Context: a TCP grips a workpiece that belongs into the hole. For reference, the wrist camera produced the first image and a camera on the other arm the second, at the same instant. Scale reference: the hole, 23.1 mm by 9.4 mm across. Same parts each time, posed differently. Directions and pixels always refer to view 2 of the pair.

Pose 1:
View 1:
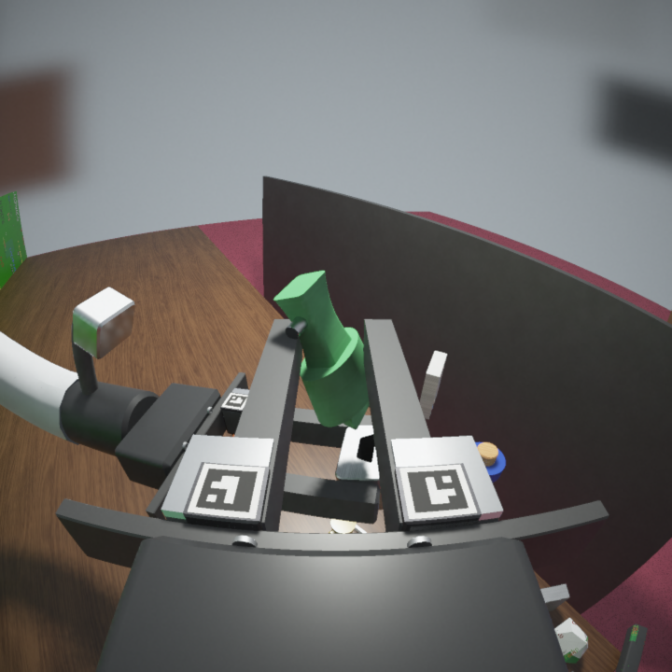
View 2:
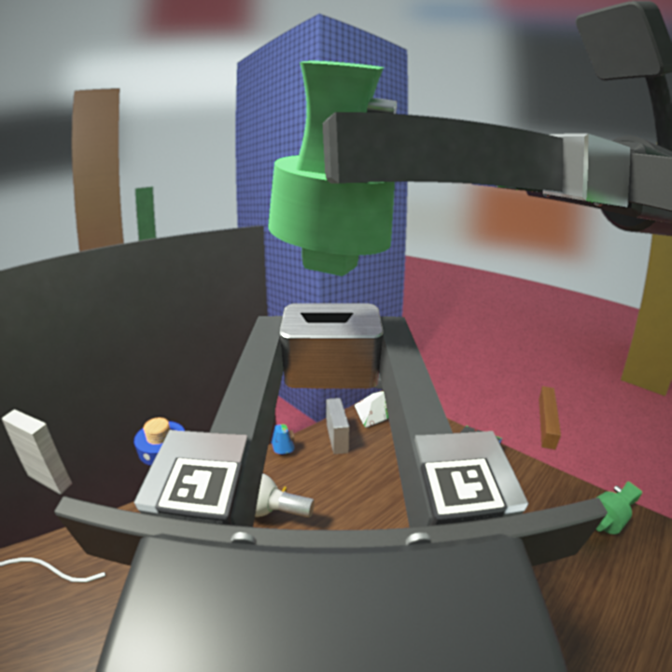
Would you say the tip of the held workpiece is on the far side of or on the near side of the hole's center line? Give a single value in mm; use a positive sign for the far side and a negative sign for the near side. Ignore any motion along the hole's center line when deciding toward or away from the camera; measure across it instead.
-2.3

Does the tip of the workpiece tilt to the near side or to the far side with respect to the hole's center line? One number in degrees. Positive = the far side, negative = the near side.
11

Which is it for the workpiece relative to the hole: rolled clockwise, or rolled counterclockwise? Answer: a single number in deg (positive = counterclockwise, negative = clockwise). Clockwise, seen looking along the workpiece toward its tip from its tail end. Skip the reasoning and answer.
-15

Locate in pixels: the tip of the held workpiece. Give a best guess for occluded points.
(326, 266)

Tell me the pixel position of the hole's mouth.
(326, 317)

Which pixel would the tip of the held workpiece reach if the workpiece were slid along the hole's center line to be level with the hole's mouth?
(326, 320)

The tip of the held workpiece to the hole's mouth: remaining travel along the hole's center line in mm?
24.2 mm

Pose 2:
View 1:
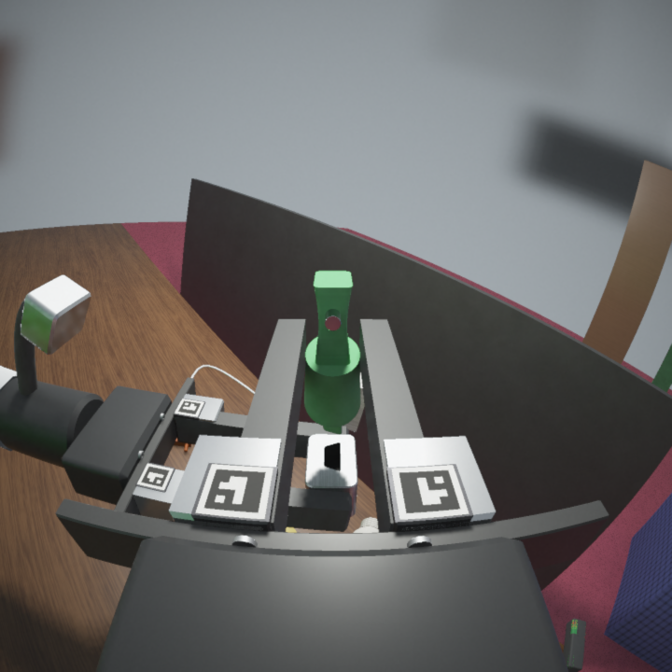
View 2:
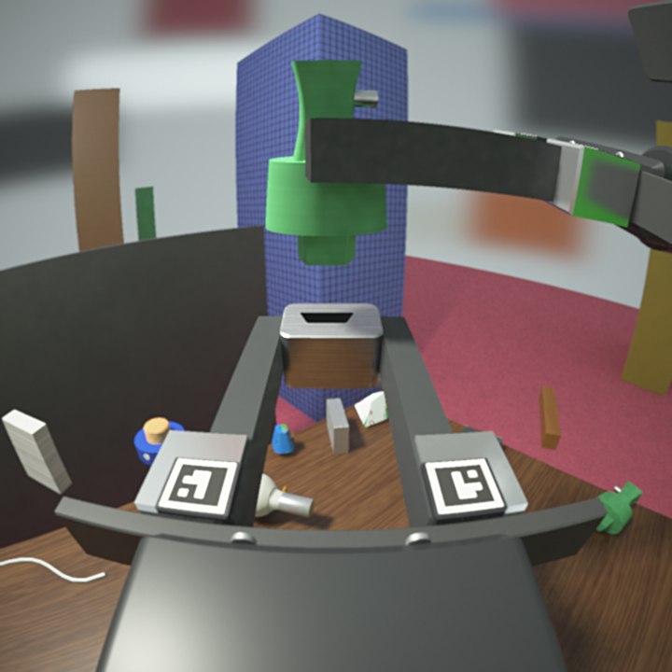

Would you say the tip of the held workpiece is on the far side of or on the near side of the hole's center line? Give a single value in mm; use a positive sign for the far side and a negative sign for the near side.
0.0

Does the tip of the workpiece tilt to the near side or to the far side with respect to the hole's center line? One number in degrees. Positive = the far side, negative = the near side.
0

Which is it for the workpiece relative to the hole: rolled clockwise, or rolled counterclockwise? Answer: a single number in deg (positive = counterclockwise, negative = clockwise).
0

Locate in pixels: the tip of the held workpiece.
(326, 261)

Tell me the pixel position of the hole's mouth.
(326, 317)

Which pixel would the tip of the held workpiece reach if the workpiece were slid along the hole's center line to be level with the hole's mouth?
(326, 317)

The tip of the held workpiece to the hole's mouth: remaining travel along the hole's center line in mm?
25.4 mm

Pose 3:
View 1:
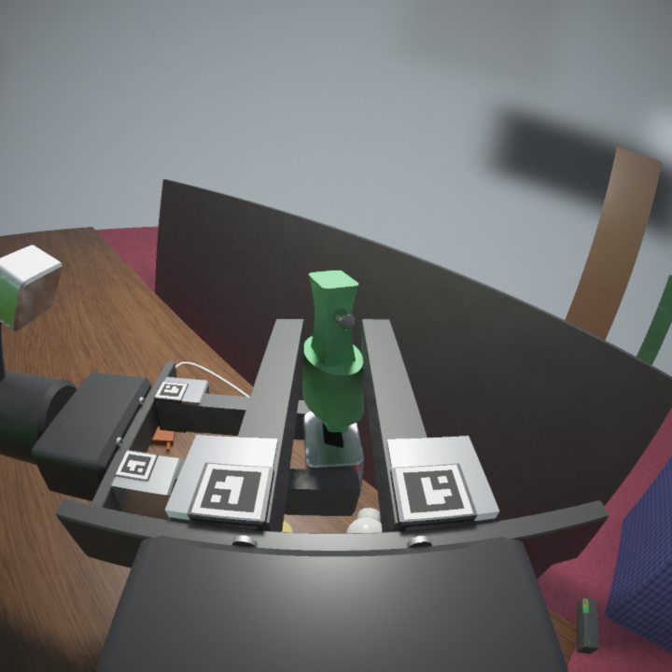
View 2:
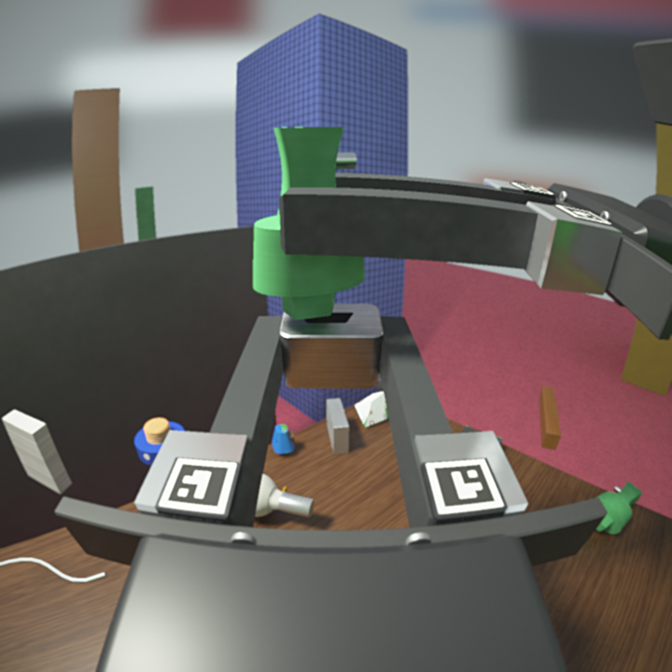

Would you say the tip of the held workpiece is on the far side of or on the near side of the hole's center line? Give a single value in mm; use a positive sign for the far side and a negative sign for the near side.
0.6

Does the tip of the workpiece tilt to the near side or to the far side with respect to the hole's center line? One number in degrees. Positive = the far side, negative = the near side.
-1

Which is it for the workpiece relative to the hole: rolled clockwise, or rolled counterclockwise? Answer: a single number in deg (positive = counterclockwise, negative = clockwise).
15

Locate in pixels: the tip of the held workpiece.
(310, 312)

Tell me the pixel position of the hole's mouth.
(326, 317)

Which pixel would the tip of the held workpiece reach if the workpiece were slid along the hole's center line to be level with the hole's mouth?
(310, 317)

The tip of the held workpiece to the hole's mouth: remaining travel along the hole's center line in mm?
2.2 mm
